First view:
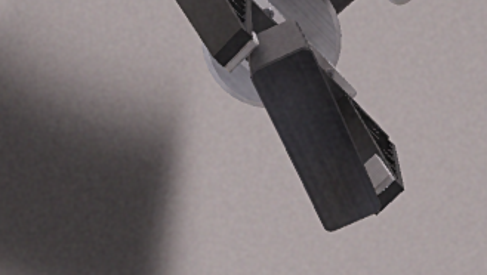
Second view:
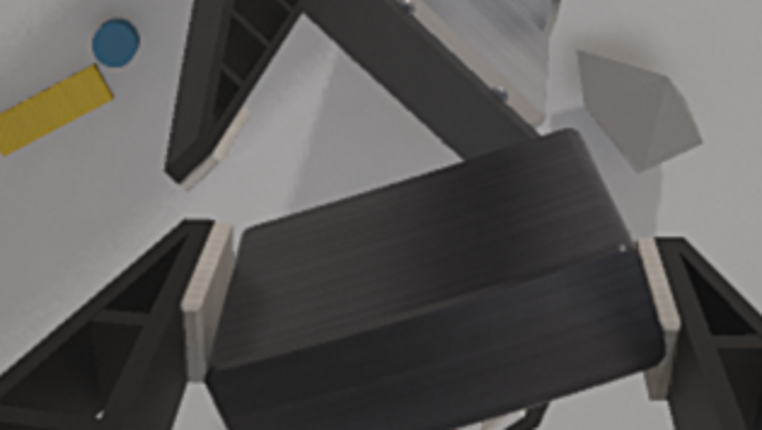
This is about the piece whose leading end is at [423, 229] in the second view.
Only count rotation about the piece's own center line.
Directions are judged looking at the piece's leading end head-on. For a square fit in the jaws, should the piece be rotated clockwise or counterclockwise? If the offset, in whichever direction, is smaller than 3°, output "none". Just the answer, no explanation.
Counterclockwise

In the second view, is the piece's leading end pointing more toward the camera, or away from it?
Away
